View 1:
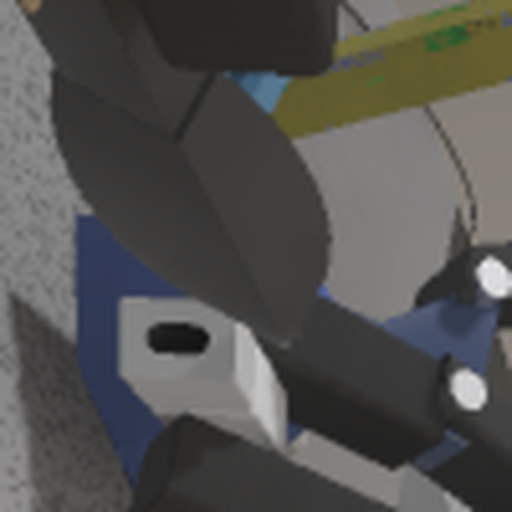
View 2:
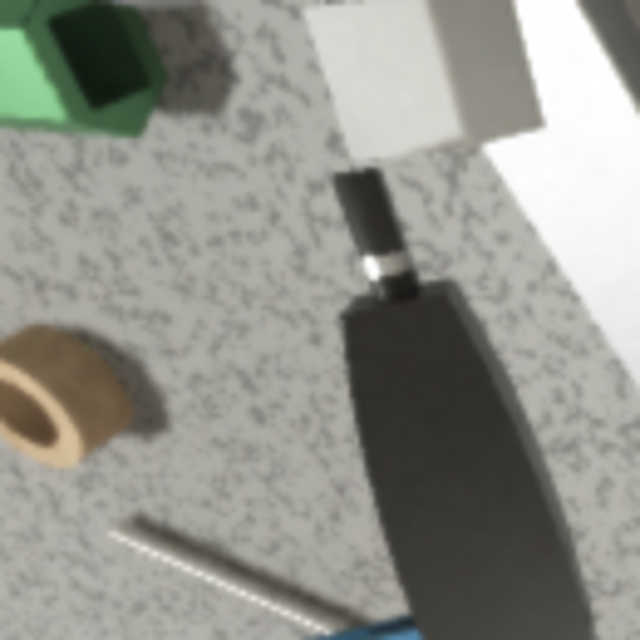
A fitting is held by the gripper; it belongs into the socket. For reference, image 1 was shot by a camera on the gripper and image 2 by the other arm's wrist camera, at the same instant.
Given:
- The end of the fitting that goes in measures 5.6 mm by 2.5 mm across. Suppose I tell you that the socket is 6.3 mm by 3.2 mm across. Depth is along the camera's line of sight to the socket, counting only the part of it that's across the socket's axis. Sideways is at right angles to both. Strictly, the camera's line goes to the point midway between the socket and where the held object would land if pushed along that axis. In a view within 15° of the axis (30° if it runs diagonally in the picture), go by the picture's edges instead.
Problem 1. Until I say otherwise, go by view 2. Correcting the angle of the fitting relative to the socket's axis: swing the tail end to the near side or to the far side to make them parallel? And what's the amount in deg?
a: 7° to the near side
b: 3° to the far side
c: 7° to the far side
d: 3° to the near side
b

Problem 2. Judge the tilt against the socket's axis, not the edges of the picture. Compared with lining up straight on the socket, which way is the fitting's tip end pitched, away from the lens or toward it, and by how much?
Away from the lens, 3°

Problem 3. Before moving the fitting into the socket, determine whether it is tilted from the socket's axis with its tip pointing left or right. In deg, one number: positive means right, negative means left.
-2

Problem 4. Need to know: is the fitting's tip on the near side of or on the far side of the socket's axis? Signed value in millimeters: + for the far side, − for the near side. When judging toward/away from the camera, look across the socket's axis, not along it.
-7.3

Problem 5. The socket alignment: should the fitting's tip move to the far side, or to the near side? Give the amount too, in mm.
Far side, 7.3 mm

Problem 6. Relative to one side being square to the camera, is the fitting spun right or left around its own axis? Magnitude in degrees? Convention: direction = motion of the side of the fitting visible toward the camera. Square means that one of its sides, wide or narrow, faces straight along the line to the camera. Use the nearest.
Left, 6°

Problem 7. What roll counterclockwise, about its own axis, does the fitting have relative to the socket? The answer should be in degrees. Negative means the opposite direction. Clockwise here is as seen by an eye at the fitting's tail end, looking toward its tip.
-27
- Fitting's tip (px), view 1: (272, 327)
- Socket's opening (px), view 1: (177, 339)
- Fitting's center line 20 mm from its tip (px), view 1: (220, 229)
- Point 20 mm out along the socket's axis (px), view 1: (101, 230)
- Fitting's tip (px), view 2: (355, 170)
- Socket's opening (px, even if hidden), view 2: (455, 143)
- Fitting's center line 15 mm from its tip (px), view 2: (449, 430)
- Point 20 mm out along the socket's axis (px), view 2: (544, 452)
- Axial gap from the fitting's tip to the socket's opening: 0.3 mm
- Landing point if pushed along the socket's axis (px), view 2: (353, 164)
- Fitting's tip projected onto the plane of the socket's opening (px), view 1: (273, 329)
